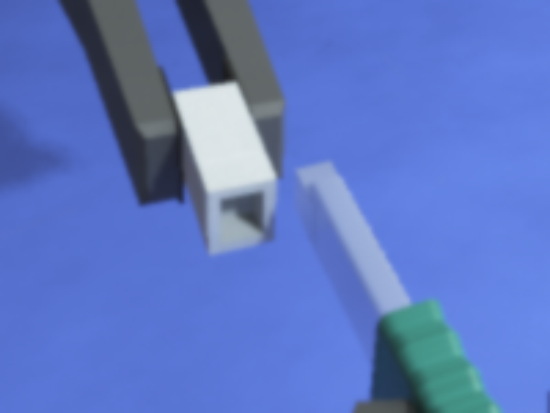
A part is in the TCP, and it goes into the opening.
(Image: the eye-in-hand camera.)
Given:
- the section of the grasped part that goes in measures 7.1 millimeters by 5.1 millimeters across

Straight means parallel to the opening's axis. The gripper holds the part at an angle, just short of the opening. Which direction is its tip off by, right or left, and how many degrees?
Left, 2 degrees
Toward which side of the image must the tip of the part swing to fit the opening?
Right
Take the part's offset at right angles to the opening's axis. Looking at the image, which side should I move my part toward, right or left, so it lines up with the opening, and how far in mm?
Left, 10.4 mm
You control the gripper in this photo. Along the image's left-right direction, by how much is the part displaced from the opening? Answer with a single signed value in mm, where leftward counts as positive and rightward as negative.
-10.4 mm
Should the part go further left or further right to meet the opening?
left
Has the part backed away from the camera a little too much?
No
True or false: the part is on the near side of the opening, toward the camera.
True
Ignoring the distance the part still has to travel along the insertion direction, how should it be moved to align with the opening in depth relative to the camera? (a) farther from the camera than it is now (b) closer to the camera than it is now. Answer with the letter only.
a
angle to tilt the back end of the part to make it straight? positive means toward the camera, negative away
+3°
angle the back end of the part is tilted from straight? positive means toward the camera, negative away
-3°
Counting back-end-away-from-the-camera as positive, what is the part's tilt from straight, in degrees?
3 degrees
